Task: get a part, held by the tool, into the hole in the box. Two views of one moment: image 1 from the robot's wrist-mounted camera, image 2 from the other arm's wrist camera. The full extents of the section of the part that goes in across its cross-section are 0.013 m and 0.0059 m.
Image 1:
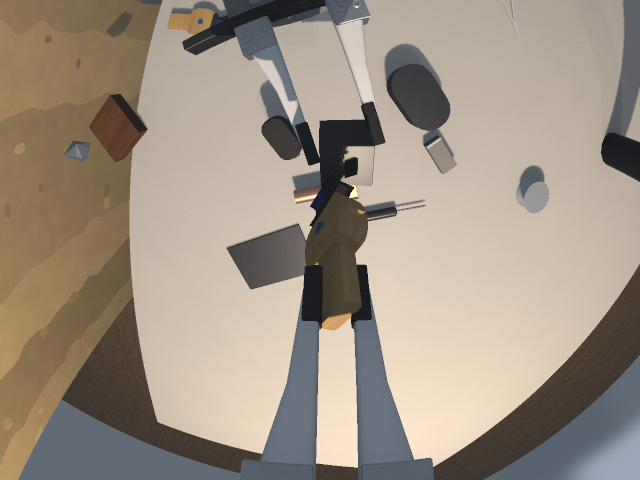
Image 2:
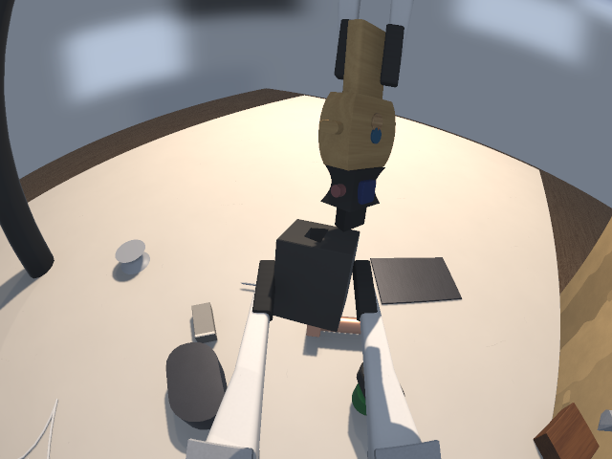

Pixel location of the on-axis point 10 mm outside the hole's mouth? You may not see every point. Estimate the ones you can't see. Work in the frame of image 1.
(352, 178)
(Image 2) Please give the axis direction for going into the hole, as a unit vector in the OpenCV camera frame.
[-0.10, 0.92, 0.37]
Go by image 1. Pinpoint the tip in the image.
(330, 186)
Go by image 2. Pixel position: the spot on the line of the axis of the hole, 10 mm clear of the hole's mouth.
(319, 206)
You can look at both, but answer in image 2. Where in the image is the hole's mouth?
(316, 233)
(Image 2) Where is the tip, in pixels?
(347, 225)
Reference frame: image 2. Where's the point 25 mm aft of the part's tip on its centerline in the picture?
(356, 159)
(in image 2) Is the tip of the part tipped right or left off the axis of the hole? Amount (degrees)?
1° right
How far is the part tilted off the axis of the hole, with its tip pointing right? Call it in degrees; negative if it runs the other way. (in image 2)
1
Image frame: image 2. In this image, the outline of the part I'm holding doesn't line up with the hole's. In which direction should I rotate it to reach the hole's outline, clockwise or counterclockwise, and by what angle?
Counterclockwise, 30°.
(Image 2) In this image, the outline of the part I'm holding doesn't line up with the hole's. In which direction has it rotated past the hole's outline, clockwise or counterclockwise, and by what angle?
Clockwise, 30°.
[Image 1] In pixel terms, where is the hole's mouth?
(351, 166)
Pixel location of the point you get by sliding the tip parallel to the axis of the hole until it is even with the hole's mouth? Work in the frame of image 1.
(330, 184)
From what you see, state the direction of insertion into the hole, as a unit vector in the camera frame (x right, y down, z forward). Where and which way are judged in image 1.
[0.01, -0.71, 0.71]
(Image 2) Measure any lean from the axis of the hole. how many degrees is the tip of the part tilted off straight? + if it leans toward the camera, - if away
-2°
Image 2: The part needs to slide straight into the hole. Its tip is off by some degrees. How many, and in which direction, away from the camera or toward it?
2 degrees, away from the camera.
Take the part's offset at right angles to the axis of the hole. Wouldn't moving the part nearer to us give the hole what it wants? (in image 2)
Yes
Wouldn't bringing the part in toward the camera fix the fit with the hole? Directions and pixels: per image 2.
Yes
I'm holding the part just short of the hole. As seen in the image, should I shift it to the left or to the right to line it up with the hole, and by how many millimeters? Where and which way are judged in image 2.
To the left, 10.9 mm
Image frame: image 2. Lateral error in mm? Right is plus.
10.9 mm
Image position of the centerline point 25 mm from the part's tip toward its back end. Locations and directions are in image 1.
(333, 218)
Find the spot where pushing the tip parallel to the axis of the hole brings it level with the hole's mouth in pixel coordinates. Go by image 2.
(347, 229)
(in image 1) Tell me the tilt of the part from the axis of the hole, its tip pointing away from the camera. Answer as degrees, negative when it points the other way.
2
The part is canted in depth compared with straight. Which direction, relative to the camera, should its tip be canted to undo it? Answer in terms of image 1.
Toward the camera
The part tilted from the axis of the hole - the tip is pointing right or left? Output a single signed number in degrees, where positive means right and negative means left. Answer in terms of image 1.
-1
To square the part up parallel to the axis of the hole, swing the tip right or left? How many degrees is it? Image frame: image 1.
1° right
